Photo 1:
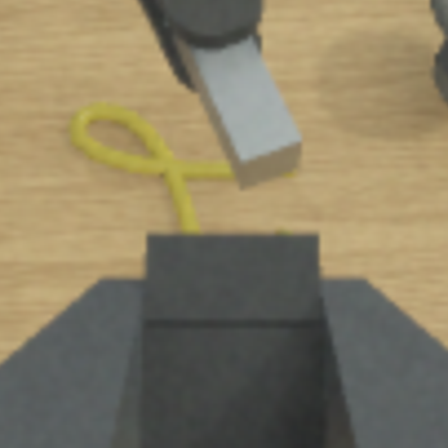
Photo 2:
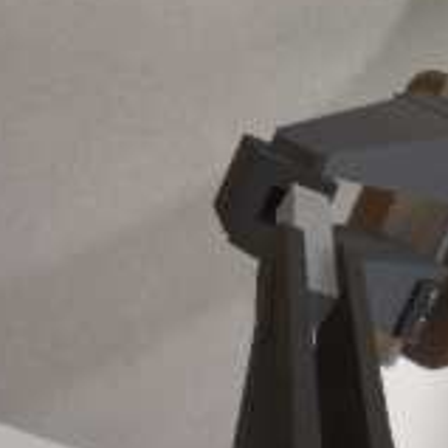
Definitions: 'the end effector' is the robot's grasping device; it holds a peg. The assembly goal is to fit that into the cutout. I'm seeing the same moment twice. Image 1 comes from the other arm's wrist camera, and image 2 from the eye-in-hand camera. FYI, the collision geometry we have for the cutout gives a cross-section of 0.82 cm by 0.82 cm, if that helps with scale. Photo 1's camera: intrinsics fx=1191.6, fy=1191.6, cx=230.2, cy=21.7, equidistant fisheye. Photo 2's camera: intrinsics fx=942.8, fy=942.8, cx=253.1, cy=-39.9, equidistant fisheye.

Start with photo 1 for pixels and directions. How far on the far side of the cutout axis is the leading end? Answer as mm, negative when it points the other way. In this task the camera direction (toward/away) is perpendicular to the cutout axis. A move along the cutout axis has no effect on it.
0.4
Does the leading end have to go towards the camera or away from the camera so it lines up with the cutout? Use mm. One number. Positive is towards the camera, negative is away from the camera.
0.4
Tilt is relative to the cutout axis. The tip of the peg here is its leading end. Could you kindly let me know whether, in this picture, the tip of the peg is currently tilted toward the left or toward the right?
The tip is tilted toward the right.
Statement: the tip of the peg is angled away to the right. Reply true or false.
true
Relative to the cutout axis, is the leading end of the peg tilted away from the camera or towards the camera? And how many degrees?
Away, 1°
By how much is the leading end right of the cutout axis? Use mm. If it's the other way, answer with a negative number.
4.4
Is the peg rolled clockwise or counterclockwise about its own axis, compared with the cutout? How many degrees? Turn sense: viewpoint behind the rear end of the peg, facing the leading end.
0°
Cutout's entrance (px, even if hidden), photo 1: (232, 265)
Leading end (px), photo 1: (271, 166)
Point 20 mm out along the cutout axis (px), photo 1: (232, 106)
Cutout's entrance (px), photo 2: (282, 209)
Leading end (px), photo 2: (302, 204)
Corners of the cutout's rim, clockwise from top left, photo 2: (272, 183), (308, 198), (292, 234), (255, 220)
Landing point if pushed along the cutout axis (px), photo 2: (290, 189)
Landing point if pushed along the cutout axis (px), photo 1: (273, 266)
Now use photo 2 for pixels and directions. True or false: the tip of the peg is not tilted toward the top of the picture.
False
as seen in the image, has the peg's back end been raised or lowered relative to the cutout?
it's been lowered.
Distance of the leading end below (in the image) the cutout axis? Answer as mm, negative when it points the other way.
-4.2
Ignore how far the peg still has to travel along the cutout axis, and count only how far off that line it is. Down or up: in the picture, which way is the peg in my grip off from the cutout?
up
